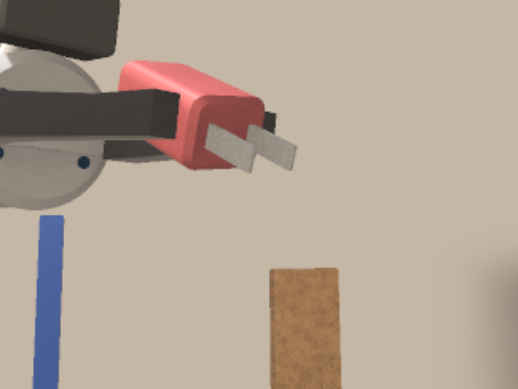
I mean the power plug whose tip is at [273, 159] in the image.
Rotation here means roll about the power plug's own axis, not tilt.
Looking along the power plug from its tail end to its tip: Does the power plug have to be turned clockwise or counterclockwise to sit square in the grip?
counterclockwise
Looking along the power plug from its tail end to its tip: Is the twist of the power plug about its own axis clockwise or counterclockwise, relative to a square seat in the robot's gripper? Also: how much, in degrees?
clockwise, 8°
